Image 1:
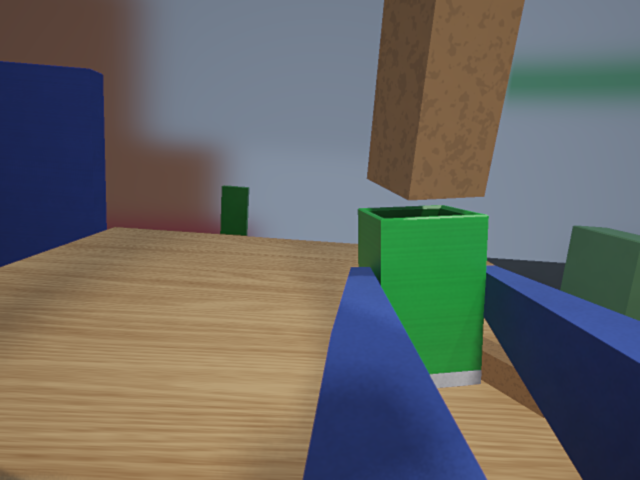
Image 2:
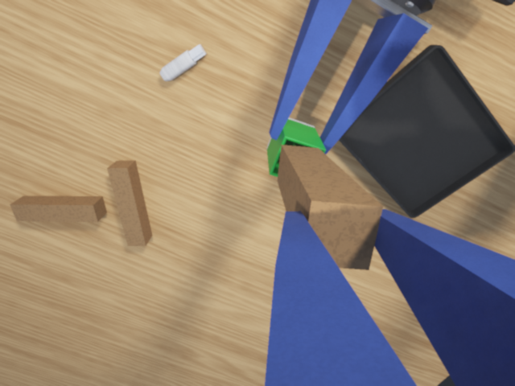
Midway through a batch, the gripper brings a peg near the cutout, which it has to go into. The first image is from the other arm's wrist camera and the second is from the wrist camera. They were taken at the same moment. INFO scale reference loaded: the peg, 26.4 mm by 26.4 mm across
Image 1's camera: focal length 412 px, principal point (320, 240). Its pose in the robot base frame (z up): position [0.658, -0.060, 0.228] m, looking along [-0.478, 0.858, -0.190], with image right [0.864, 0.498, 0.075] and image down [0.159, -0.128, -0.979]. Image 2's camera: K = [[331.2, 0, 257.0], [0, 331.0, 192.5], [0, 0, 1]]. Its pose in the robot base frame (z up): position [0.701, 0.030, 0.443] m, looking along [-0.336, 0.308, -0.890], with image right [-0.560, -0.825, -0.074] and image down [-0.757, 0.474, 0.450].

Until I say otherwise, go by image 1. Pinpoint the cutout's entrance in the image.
(416, 211)
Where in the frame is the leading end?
(422, 187)
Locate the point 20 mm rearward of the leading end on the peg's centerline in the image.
(432, 122)
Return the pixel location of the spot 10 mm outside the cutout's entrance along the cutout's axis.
(416, 179)
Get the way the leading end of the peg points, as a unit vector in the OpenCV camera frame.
[-0.05, 0.93, 0.36]
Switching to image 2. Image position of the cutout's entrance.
(297, 162)
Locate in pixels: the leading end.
(297, 164)
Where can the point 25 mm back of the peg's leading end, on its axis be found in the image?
(303, 173)
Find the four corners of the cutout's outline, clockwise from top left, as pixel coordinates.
(286, 140), (322, 151), (306, 183), (273, 173)
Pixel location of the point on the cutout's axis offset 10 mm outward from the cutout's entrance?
(298, 168)
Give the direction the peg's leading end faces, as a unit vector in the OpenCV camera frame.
[-0.02, -0.31, 0.95]
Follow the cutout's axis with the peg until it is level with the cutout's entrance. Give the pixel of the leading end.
(296, 160)
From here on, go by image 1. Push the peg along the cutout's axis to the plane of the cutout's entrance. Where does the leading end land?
(421, 211)
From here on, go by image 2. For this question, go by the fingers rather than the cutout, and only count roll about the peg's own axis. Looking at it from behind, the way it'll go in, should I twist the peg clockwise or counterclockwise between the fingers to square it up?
counterclockwise
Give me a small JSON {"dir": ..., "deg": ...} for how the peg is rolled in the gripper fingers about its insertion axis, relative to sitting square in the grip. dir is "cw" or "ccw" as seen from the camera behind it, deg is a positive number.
{"dir": "cw", "deg": 6}
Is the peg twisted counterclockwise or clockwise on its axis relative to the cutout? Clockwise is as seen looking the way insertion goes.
counterclockwise
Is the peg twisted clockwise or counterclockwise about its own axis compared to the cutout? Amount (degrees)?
14° counterclockwise
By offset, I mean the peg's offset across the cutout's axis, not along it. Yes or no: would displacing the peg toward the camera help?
No
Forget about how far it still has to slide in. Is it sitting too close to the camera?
Yes
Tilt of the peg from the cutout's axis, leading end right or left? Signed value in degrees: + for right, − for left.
-4
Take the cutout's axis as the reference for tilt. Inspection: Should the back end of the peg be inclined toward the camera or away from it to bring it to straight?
The back end should be inclined 11° away from the camera.
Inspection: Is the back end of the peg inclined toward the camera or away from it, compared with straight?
The back end is inclined 11° toward the camera.
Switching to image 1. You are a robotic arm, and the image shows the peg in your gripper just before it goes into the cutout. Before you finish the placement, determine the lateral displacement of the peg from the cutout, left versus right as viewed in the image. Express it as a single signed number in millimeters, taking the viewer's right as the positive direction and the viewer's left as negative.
+1.7 mm
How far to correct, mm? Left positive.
1.7 mm
